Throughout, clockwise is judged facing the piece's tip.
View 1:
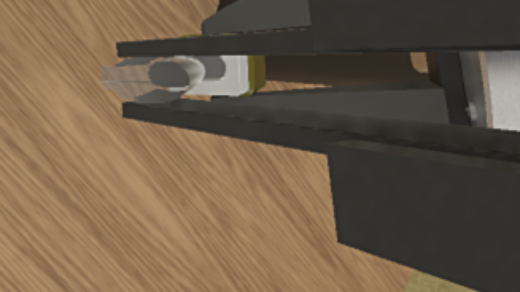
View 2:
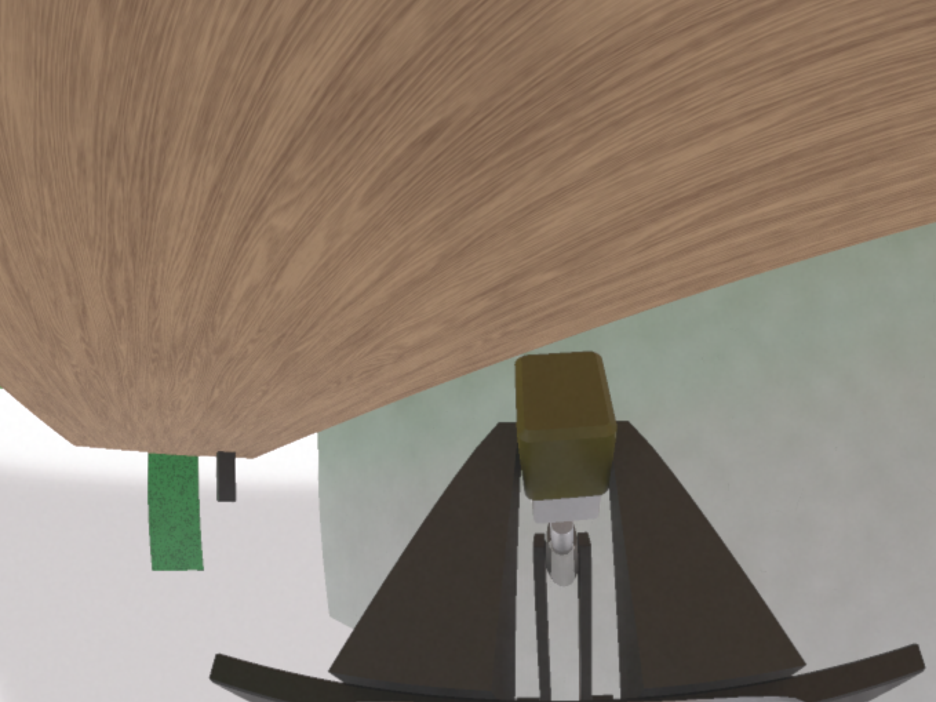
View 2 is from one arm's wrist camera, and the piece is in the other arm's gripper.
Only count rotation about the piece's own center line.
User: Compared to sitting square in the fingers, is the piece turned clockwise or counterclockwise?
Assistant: Counterclockwise
